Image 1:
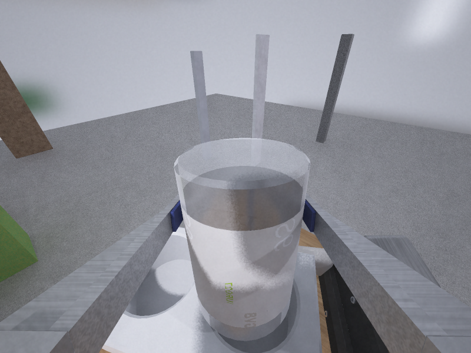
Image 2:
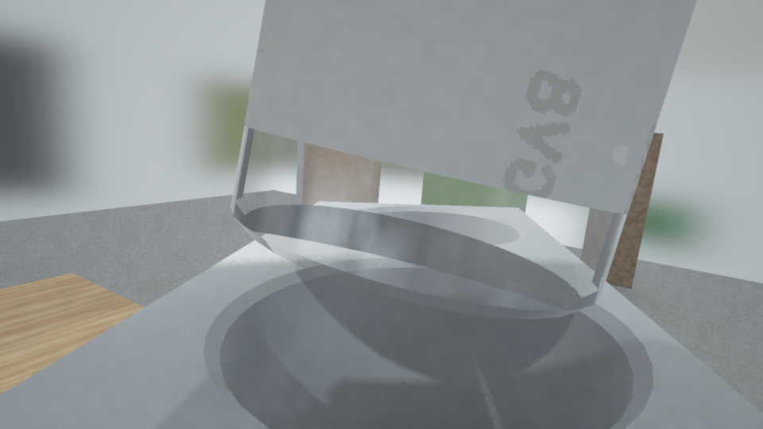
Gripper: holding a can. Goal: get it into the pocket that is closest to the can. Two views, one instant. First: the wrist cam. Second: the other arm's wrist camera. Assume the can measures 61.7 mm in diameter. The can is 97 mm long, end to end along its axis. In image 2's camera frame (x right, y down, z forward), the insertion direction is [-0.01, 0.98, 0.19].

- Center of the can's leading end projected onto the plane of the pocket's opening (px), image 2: (408, 301)
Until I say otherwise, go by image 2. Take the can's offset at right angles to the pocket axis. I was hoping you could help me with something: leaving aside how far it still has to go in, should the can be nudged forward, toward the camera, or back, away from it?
forward
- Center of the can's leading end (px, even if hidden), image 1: (243, 287)
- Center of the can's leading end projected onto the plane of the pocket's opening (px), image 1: (243, 293)
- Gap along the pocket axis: 10.7 mm
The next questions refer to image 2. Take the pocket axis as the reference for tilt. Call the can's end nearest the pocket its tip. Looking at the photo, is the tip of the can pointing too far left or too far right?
It's pointing too far left.
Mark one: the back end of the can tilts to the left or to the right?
right
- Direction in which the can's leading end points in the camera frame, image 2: [-0.22, 0.96, 0.16]
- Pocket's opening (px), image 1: (251, 292)
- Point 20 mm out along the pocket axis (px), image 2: (422, 199)
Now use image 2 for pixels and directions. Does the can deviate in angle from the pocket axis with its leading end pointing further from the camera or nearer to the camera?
Nearer
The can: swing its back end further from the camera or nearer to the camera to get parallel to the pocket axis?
Nearer
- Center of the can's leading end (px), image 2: (409, 245)
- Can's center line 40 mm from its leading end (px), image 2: (465, 14)
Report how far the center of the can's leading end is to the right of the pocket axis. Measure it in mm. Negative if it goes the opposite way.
-1.9
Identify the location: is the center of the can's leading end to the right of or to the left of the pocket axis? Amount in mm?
Left, 1.9 mm
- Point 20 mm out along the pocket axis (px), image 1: (252, 279)
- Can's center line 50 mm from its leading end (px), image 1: (242, 230)
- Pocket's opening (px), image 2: (418, 315)
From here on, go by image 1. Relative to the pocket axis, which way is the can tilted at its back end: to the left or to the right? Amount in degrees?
Left, 1°
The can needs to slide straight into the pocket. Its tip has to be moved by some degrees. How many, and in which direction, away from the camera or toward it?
12 degrees, away from the camera.
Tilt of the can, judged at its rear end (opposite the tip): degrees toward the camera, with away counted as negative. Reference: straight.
-12°
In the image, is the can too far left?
Yes
